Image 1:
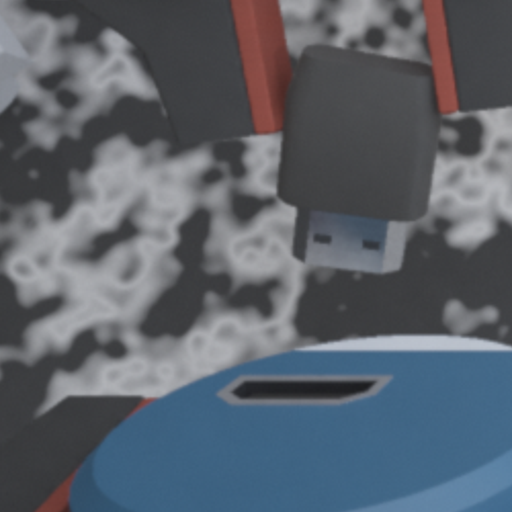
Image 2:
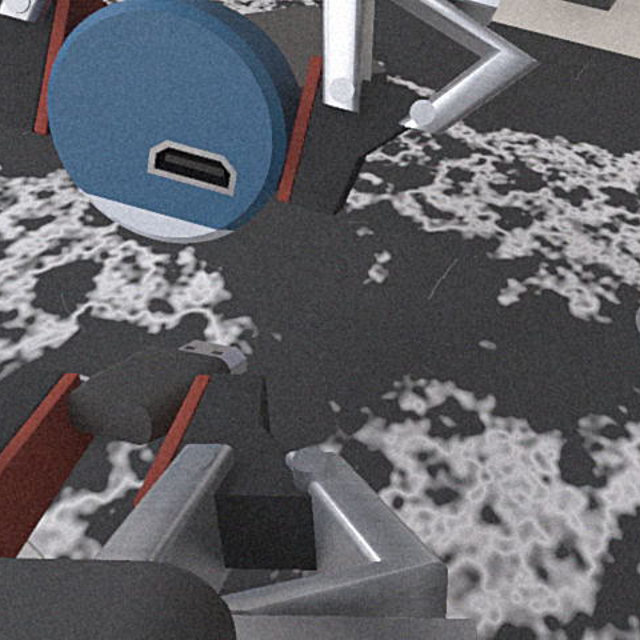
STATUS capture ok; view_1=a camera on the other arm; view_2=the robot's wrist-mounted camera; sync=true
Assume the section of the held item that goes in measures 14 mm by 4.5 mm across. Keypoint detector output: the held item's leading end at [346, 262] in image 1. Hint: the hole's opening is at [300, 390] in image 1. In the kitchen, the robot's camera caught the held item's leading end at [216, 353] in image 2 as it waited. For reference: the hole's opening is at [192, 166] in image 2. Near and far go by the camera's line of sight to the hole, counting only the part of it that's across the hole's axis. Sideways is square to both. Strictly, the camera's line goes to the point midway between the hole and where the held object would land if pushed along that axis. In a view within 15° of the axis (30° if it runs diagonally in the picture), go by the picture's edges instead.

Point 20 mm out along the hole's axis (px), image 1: [280, 204]
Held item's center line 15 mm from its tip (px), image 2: [168, 382]
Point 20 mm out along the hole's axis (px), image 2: [141, 199]
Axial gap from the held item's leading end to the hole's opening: 2.8 mm
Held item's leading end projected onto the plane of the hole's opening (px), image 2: [221, 346]
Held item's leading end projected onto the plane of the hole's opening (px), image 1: [348, 282]
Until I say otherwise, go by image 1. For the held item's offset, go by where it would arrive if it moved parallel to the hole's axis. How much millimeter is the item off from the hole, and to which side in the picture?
6.3 mm to the right
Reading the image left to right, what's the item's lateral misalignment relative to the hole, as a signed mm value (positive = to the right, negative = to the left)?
+6.3 mm
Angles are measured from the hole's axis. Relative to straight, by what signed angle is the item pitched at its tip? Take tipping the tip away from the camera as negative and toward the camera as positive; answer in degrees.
-12°
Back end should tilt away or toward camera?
away
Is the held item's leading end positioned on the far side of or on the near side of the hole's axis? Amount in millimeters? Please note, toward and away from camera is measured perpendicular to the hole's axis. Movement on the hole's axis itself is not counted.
37.4 mm to the far side
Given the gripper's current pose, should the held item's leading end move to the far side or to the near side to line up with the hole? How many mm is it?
37.4 mm to the near side
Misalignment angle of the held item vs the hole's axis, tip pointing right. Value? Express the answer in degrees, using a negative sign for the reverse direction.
-10
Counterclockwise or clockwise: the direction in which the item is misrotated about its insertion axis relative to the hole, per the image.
counterclockwise
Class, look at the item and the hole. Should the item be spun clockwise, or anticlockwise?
clockwise
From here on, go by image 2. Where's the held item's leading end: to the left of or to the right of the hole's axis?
Right
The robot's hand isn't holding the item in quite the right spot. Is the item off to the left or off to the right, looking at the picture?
It's off to the right.
